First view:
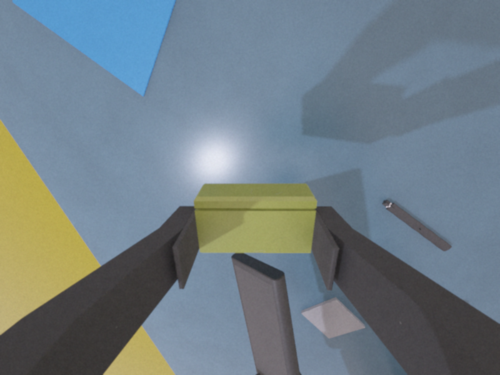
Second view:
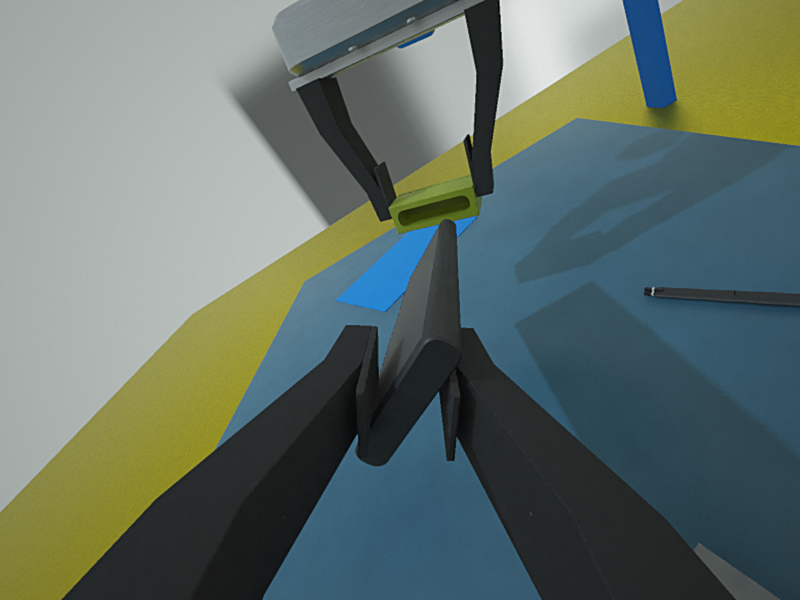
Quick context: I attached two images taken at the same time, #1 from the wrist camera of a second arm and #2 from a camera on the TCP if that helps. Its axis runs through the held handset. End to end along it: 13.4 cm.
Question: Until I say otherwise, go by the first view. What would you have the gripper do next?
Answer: Swing the held handset's back end 9° left and 8° away from the camera, pivoting on its tip. Turn it 46° clockwise, as seen from its back end. Shift the held handset 16 mm towards the camera. Then push it straight in.
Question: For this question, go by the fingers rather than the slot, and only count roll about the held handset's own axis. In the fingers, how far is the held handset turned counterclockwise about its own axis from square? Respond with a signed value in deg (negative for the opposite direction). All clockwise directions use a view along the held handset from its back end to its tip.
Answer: -26
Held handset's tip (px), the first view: (255, 263)
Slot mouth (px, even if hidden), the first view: (255, 241)
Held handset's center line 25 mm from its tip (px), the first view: (261, 294)
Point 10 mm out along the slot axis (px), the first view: (255, 256)
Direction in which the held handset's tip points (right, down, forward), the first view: [-0.17, -0.95, -0.25]
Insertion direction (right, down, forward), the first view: [-0.01, -0.92, -0.39]
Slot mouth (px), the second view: (432, 211)
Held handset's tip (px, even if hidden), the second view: (431, 254)
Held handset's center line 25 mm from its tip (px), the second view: (429, 268)
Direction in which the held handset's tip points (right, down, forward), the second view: [0.14, -0.41, 0.90]
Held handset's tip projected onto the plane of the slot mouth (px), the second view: (439, 234)
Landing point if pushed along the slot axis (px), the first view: (255, 225)
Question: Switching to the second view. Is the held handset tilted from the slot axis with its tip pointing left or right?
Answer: Left
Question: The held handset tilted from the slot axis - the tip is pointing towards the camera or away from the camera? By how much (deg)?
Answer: 12° away
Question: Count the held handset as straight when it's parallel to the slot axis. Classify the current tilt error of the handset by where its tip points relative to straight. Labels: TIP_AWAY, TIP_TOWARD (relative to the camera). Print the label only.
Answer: TIP_AWAY
